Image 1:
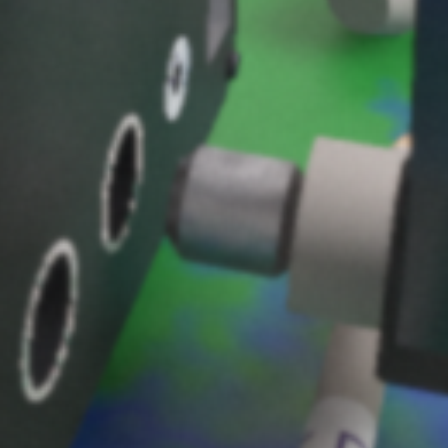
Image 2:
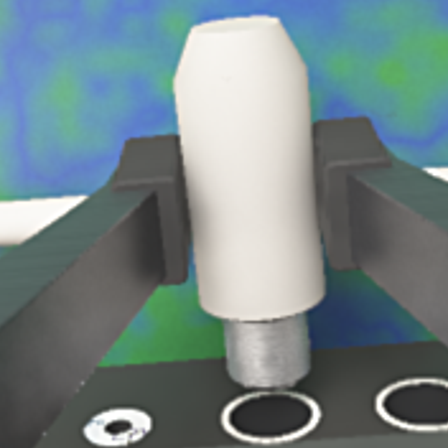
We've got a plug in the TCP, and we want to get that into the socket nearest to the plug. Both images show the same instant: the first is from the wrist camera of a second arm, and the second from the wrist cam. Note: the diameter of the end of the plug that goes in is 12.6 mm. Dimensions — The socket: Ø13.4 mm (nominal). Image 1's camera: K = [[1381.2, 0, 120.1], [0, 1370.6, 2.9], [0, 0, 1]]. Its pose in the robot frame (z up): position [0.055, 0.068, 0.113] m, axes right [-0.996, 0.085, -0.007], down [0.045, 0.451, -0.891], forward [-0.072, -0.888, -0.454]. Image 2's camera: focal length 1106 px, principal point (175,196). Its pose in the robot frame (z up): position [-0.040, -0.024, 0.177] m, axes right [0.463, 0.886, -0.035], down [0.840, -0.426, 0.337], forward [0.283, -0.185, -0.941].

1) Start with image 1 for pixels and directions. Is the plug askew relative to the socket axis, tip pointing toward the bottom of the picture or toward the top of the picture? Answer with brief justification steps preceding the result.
Tip at (175,199)
20 mm back along its center line: (360,234)
If it were straight, that would be at (360,229)
The difference has a component of 5.1 px toward the bottom of the picture
At about 9.55 px/mm, that's 5.1 / 9.55 = 0.5 mm
Its back end leans asin(0.5 / 20) = 1° that way, so its tip points toward the top of the picture
So: Up
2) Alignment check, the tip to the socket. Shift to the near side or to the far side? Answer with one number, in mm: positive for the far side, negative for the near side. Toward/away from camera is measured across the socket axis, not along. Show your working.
Image 1: tip at (175,199), socket at (122,183)
Image 2: tip at (270,378), socket at (270,415)
Let g be the gap along the axis, d the offset away from image 1's camera, and s the offset downward in image 1
s ≈ 0.8 mm
In image 1 it looks 6.0 mm out along the axis: 0.97 g + 0.24 d = 6.0
In image 2 it looks 0.5 mm across the axis (right is positive): -0.81 d + 0.59 s = 0.5
Solving: g = 6.2 mm, d = 0.0 mm
So: 0.0
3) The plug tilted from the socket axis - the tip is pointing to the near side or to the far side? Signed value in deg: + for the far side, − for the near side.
-2
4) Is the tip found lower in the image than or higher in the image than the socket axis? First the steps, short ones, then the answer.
Tip at (175,199), socket at (122,183)
Gap along the axis ≈ 6.2 mm
Pushed straight in, it lands at (121,190)
Its miss has a component of 7.5 px toward the bottom of the picture
Scale that way ≈ 9.13 px/mm
Offset = 7.5 / 9.13 = 0.8 mm
So: Lower
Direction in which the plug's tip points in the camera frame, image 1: [-0.96, -0.15, 0.23]
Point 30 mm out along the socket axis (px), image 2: (254,237)
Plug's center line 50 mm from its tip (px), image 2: (238,58)
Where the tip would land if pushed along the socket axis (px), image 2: (273,413)
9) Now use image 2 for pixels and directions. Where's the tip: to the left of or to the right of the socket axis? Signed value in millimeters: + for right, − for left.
0.5
